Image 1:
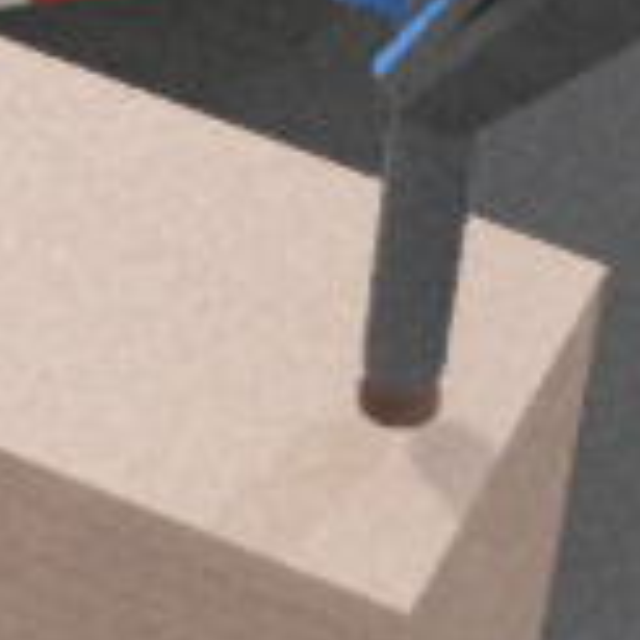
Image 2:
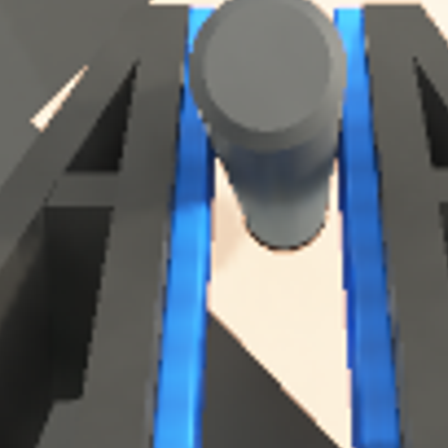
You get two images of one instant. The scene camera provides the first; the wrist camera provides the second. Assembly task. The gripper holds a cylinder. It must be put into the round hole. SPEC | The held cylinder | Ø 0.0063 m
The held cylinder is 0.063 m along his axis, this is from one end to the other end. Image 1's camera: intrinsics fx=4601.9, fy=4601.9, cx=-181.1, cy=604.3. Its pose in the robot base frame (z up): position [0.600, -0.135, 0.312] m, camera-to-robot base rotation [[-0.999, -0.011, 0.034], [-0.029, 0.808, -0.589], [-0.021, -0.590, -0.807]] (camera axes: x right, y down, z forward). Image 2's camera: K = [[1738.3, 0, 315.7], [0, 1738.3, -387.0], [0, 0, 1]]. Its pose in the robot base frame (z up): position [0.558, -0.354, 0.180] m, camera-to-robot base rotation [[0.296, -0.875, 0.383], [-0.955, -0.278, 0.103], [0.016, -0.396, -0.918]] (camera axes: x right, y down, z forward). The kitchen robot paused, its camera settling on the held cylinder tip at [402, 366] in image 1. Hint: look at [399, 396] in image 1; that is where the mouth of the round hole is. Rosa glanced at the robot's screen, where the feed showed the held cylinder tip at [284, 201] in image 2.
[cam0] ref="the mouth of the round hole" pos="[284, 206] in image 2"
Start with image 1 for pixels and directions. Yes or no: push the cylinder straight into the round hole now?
Yes. It's lined up and straight, so push it straight in.
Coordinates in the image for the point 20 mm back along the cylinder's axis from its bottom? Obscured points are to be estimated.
[426, 188]
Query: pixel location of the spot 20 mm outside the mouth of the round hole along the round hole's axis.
[421, 219]
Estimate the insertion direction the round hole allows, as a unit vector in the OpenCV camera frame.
[0.02, 0.59, 0.81]
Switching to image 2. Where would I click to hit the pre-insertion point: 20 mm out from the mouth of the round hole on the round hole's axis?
[284, 180]
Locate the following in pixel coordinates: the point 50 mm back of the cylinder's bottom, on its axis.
[273, 110]
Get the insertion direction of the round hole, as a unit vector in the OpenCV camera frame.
[-0.02, 0.40, 0.92]
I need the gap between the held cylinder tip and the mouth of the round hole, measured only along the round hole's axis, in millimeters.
3.5 mm
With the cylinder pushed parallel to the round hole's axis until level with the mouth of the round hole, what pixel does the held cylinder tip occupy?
[284, 205]
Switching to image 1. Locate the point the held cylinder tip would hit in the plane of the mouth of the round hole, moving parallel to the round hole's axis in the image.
[398, 396]
